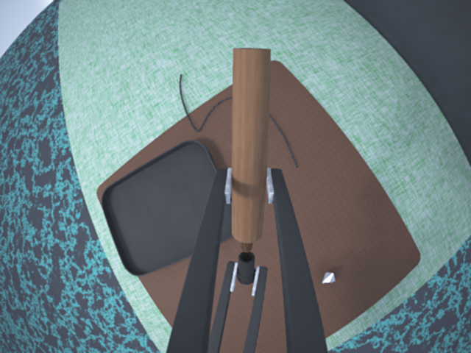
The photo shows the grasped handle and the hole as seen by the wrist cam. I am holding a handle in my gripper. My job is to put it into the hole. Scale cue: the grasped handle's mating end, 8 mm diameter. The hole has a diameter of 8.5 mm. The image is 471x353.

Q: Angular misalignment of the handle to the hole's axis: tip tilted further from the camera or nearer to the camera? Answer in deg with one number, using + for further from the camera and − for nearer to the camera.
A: +1

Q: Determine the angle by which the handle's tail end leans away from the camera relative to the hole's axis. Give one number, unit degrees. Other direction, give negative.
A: -1

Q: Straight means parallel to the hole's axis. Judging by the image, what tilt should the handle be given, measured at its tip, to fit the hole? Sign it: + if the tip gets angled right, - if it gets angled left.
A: 2°

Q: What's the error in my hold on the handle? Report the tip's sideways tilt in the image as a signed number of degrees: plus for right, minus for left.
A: -2°

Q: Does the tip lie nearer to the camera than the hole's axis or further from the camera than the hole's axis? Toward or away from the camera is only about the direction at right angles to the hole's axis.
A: Further
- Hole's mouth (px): (246, 257)
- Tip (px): (246, 247)
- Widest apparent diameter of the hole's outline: 12 px
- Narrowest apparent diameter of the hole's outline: 9 px
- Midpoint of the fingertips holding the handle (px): (249, 172)
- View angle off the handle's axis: 38 deg
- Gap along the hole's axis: 5.4 mm
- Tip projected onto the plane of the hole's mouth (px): (246, 252)
